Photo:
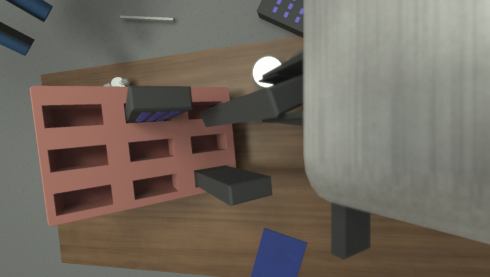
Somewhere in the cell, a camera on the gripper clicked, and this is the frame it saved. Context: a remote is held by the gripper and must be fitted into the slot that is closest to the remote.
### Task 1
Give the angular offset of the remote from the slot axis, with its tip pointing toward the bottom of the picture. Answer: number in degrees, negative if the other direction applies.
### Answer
0
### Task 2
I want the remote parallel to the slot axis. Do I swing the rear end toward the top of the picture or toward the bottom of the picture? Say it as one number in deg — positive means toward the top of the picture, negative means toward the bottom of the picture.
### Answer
0
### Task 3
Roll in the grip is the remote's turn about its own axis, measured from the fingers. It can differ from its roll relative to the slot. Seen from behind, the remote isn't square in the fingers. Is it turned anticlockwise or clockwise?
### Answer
anticlockwise
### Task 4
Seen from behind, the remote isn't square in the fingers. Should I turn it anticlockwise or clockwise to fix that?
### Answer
clockwise
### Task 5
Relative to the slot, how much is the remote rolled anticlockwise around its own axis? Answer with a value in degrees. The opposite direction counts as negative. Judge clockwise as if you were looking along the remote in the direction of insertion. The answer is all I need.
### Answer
18
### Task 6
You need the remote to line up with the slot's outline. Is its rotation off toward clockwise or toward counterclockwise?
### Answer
It's off toward counterclockwise.
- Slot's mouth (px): [206, 110]
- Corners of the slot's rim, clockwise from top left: [186, 101], [223, 101], [224, 117], [188, 119]
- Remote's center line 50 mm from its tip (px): [247, 105]
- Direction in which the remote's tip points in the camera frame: [-0.48, 0.00, 0.88]
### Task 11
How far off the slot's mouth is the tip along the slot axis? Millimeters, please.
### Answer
Hard to tell from this far: probably 7 to 29 mm. A closer look would help.
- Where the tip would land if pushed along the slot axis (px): [210, 115]
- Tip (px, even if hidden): [219, 113]
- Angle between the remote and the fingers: 4°
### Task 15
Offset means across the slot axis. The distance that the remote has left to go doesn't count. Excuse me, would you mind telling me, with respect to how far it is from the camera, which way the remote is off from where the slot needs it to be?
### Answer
Too far from the camera
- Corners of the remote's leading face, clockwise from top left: [201, 113], [231, 101], [235, 112], [206, 125]
